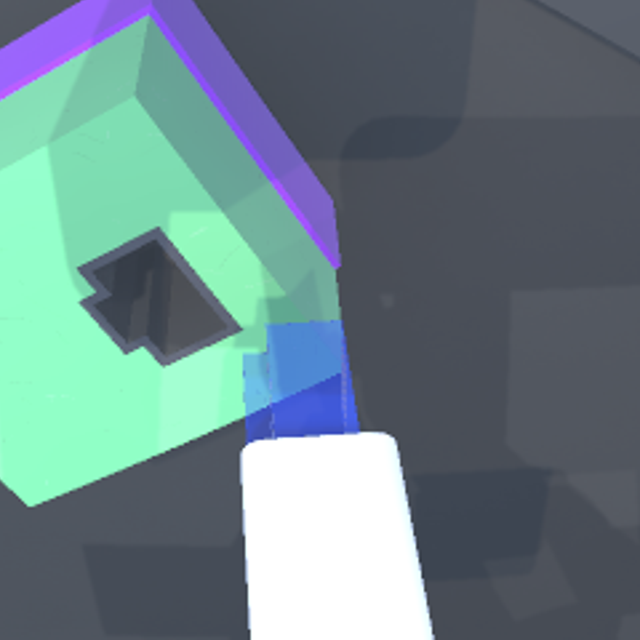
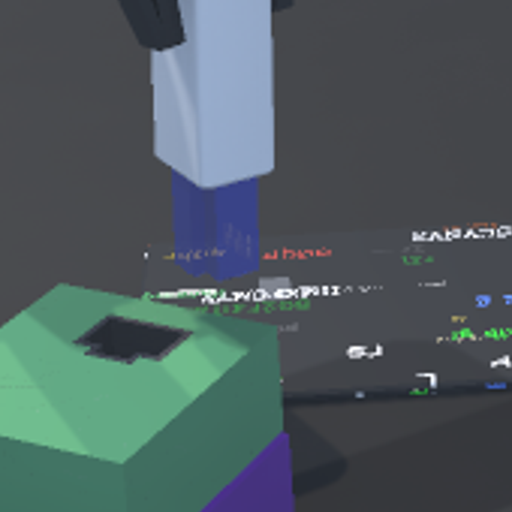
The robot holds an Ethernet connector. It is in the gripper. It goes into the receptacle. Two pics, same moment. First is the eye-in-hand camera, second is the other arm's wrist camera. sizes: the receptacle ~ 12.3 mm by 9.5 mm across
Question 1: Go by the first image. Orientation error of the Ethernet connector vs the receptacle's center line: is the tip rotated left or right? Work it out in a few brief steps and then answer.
Tip at x=304, y=368
20 mm back along its center line: x=324, y=541
If it were straight, that would be at x=316, y=537
The difference has a component of 8.4 px right
At about 13.04 px/mm, that's 8.4 / 13.04 = 0.6 mm
Its rear end leans asin(0.6 / 20) = 2° that way, so its tip points left
So: Left
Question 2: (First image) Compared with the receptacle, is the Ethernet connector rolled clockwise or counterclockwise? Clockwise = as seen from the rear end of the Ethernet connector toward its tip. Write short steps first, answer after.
Across its tip, its midline runs from x=255, y=371 to x=353, y=365
Matched to the receptacle, that would run from x=263, y=388 to x=347, y=348
So it's rolled about 30° clockwise
So: Clockwise
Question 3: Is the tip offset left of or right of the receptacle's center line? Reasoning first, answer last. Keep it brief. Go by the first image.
Tip at x=304, y=368, receptacle at x=160, y=300
Gap along the axis ≈ 8.4 mm
Pushed straight in, it lands at x=300, y=310
Its miss has a component of 140.6 px right
Scale that way ≈ 10.57 px/mm
Offset = 140.6 / 10.57 = 13.3 mm
So: Right
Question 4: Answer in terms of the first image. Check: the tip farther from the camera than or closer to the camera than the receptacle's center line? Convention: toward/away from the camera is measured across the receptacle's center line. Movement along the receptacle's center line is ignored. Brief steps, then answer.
The first image: tip at x=304, y=368, receptacle at x=160, y=300
The second image: tip at x=218, y=261, receptacle at x=133, y=337
Let g be the gap along the axis, d the offset away from the first image's camera, and s the offset to the right in the first image
s ≈ 13.3 mm
In the first image it looks 5.0 mm out along the axis: 0.62 g + 0.78 d - 0.07 s = 5.0
In the second image it looks 9.4 mm out along the axis: 0.89 g - 0.42 d + 0.17 s = 9.4
Solving: g = 8.4 mm, d = 0.9 mm
So: Farther
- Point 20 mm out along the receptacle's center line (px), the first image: x=147, y=450
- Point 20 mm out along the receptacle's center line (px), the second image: x=121, y=207
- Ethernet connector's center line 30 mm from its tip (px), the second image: x=211, y=63
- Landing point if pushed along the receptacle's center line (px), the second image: x=222, y=314
